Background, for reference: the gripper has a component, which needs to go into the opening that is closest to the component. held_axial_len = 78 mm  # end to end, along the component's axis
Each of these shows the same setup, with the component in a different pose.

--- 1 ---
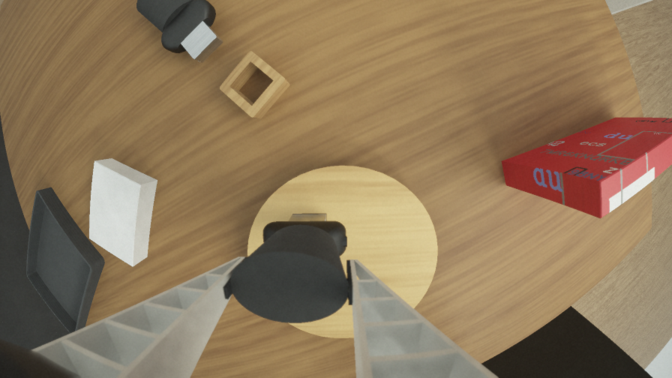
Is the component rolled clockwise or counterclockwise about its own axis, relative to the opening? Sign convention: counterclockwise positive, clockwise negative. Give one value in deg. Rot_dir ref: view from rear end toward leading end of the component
0

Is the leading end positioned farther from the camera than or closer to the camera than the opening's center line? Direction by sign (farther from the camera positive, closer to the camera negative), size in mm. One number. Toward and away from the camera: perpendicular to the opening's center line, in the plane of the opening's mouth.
-0.1

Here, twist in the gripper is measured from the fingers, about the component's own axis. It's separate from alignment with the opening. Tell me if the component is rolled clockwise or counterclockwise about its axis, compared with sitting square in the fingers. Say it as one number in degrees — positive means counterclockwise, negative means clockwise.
+1

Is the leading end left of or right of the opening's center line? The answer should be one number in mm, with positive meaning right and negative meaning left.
0.0

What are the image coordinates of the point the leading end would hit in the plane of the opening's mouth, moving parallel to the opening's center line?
(309, 223)

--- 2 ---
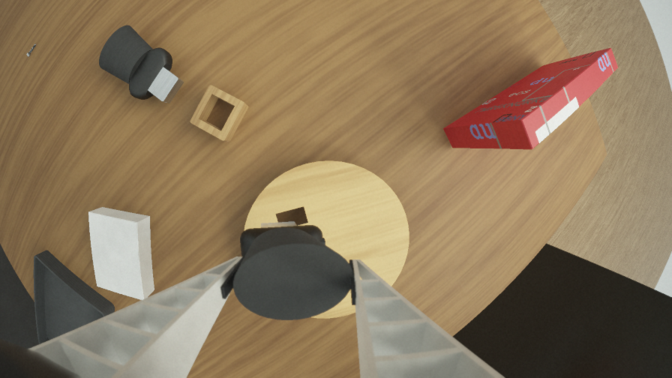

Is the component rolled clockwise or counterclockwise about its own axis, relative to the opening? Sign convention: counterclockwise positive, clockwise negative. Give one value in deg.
-13

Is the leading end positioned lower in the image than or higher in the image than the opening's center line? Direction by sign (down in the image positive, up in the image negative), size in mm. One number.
+1.7

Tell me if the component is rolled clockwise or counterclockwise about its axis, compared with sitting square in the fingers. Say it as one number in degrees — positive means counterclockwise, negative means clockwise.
+1

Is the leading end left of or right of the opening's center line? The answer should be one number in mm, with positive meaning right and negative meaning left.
-8.0

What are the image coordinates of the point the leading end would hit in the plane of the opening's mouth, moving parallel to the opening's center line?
(280, 220)

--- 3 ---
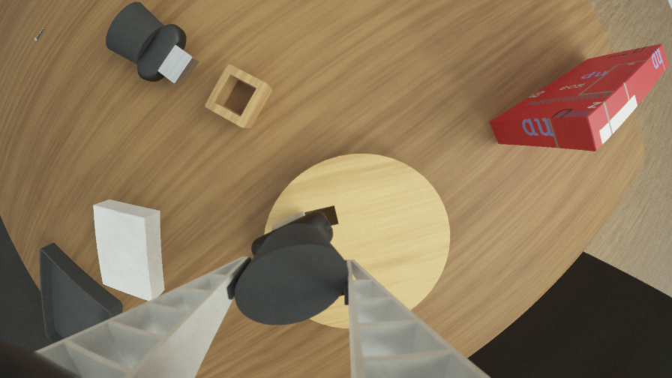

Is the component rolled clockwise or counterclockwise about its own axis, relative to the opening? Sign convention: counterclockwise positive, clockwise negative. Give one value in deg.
+12

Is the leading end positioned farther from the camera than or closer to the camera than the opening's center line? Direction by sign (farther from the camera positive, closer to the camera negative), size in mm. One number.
+7.3

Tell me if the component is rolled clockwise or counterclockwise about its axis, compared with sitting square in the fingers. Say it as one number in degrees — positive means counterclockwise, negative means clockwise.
+25

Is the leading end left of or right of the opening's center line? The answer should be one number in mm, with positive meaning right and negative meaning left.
-15.9

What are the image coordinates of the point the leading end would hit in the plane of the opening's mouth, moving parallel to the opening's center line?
(292, 225)

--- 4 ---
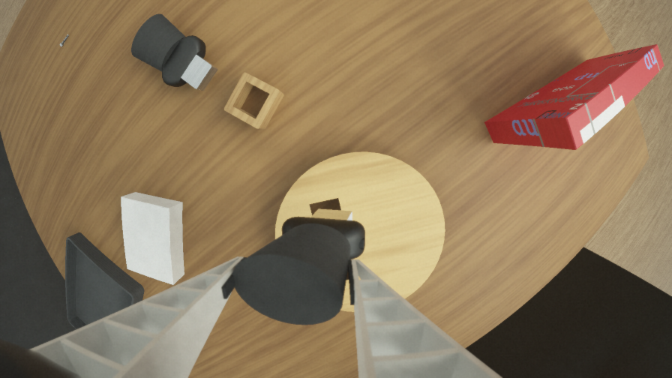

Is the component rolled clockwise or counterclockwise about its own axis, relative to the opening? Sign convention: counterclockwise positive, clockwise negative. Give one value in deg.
-13

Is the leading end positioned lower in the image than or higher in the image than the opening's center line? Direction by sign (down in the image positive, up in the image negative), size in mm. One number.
-0.9

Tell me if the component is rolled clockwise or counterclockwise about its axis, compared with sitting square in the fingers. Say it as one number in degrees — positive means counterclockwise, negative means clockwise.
0

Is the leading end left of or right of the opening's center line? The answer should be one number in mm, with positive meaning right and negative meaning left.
+7.1

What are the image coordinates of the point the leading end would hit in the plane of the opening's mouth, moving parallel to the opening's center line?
(336, 208)

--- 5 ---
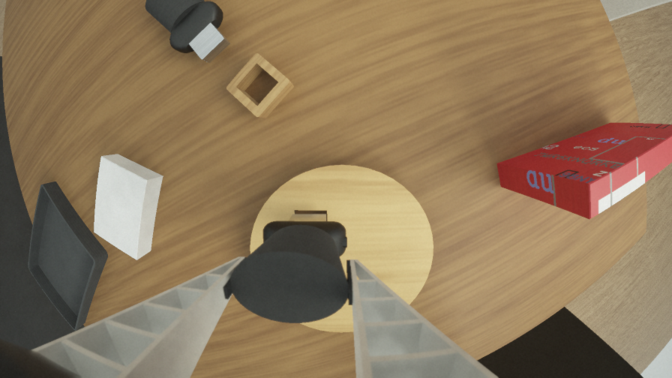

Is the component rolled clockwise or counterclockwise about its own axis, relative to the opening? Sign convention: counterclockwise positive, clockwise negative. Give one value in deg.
0

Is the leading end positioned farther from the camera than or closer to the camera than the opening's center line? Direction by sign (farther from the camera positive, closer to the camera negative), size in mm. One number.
0.0

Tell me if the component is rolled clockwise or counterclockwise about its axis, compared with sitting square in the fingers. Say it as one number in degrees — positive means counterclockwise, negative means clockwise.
0

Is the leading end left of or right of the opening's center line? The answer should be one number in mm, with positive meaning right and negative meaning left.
0.0

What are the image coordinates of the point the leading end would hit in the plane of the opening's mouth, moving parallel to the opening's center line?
(310, 219)

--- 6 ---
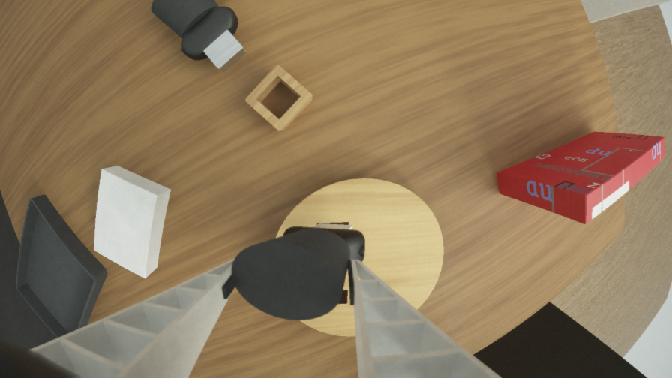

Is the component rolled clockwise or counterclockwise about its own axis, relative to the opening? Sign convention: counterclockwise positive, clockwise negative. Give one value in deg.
0

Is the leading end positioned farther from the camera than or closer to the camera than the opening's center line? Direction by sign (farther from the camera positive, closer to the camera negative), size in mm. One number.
-2.8

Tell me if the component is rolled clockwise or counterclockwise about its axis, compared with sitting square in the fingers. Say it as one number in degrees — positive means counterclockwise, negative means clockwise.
0

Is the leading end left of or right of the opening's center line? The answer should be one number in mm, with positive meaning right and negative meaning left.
+1.6

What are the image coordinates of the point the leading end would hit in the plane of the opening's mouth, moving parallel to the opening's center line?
(334, 226)

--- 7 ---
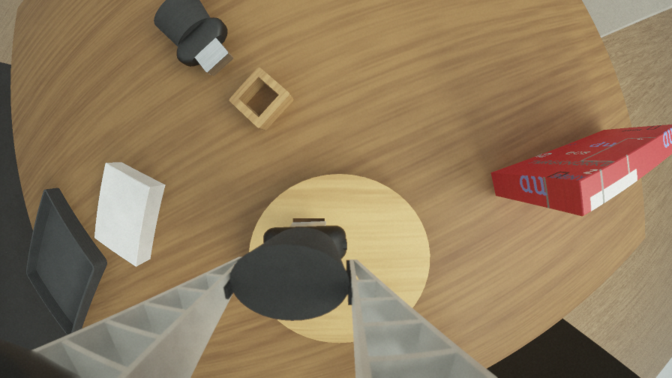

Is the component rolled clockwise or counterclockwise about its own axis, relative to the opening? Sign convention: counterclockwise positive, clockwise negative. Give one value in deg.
+3

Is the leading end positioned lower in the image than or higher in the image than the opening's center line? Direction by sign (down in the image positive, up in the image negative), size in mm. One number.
-0.2

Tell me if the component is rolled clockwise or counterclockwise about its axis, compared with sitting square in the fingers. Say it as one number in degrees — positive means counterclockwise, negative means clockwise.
+3

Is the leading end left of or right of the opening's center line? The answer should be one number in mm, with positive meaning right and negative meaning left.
+1.8

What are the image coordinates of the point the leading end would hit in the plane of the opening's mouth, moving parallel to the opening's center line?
(311, 227)

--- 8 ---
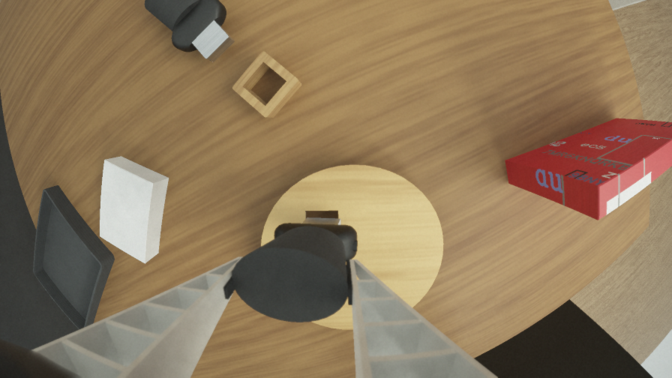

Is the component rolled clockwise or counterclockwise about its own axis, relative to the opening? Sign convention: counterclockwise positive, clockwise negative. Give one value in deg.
-1

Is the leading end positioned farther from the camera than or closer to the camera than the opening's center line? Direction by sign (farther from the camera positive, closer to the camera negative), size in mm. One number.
+1.8

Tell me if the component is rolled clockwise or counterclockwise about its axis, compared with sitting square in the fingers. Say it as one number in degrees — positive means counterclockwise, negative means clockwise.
0

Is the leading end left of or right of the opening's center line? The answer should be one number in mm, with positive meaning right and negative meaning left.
+2.0

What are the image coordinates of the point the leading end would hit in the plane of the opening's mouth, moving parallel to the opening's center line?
(324, 223)
